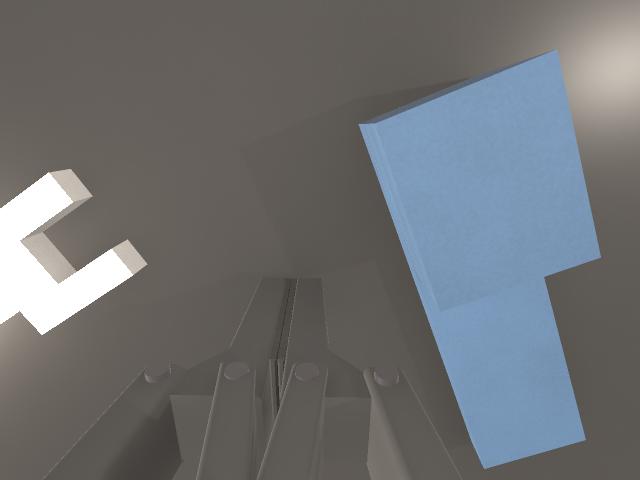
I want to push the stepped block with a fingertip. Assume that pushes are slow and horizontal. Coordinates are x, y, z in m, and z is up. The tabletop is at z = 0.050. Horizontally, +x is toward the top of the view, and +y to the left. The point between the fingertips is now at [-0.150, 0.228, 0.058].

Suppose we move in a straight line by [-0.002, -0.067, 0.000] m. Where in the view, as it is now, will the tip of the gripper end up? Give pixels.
[513, 310]

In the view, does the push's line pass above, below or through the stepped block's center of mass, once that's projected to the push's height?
Below it

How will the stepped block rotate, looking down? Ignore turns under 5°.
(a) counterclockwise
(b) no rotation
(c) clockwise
a
